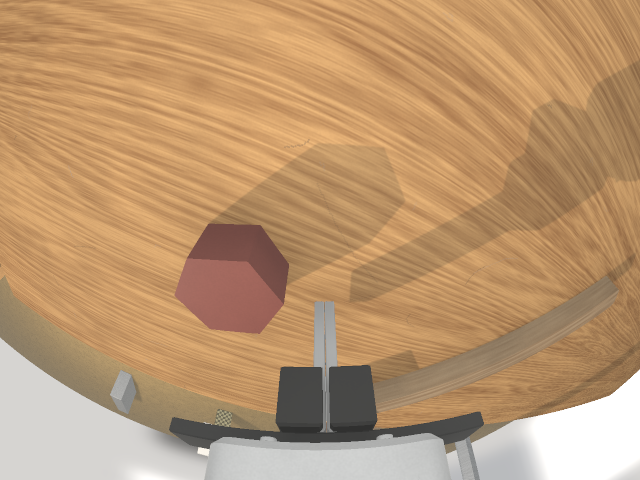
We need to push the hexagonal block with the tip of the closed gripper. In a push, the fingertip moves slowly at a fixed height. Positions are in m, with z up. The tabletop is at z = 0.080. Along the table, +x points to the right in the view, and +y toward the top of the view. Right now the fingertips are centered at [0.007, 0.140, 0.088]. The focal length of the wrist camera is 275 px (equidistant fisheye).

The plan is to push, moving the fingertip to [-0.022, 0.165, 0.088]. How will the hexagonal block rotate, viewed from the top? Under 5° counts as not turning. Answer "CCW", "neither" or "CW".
CCW
